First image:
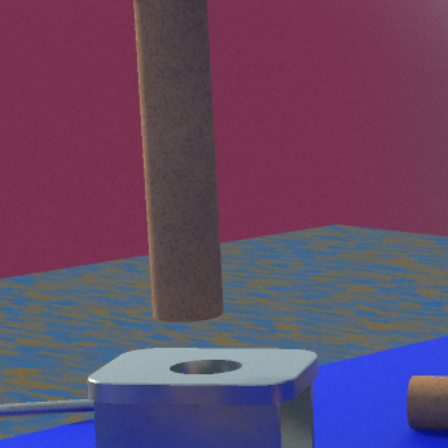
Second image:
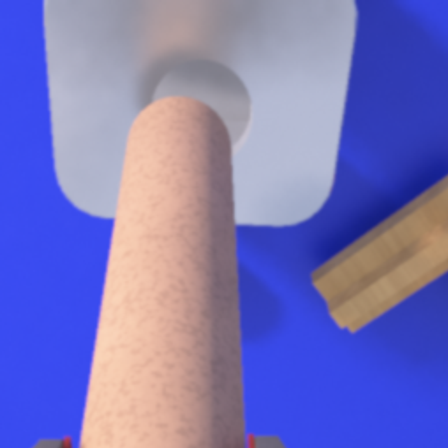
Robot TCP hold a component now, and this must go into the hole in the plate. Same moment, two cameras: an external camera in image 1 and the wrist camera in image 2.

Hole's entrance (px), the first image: (206, 366)
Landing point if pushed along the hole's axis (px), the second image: (181, 123)
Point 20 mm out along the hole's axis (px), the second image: (200, 152)
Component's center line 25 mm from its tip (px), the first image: (183, 224)
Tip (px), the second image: (179, 151)
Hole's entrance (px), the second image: (201, 115)
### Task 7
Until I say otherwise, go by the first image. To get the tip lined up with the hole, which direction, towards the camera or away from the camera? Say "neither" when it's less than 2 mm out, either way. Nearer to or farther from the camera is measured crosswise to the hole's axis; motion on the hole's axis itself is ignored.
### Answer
neither
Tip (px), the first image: (188, 313)
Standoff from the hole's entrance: 15 mm
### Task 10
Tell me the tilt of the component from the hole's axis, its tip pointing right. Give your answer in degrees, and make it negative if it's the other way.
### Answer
+1
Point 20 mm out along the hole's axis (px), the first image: (203, 295)
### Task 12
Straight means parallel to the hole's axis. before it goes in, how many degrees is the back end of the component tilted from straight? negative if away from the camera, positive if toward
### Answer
+4°
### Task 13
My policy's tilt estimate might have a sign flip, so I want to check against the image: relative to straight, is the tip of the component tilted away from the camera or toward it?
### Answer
The tip is tilted away from the camera.
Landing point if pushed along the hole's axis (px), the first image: (190, 368)
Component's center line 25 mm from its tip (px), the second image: (176, 215)
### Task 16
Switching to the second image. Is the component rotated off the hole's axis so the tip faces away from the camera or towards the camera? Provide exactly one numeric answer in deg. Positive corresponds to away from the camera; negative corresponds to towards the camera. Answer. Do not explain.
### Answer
-4
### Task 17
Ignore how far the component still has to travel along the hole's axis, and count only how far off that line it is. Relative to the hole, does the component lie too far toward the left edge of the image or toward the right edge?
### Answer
It lies too far toward the left edge.
